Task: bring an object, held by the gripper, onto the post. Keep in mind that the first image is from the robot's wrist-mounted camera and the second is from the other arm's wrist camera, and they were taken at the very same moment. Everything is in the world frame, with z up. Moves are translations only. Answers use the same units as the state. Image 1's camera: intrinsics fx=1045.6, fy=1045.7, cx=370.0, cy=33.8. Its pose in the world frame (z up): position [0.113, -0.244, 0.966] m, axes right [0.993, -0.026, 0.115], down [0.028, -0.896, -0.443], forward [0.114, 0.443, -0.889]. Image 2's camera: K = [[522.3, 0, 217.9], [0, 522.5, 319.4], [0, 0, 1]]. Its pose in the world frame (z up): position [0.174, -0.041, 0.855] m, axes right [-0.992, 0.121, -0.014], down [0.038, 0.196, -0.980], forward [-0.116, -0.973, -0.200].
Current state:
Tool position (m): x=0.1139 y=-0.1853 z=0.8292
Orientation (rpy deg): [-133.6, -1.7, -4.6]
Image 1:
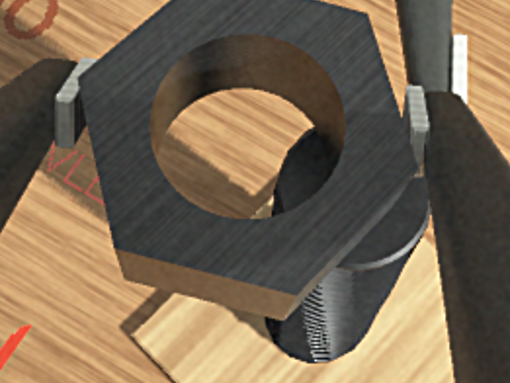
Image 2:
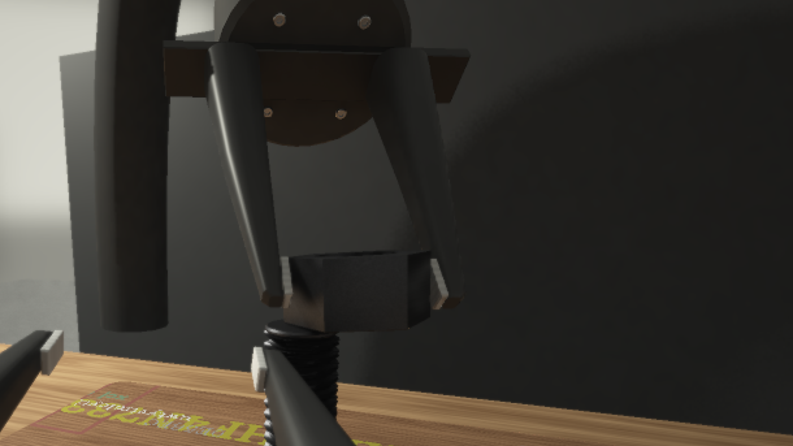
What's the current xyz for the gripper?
x=0.1139 y=-0.1853 z=0.8292
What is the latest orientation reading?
[-133.6, -1.7, -4.6]
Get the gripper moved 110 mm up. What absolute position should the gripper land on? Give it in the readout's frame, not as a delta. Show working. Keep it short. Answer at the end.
Now at x=0.1139 y=-0.1853 z=0.8292
Move by x=0.0000 y=0.0000 z=0.1100
x: 0.1139 + 0.0000 = 0.1139
y: -0.1853 + 0.0000 = -0.1853
z: 0.8292 + 0.1100 = 0.9392
Answer: x=0.1139 y=-0.1853 z=0.9392
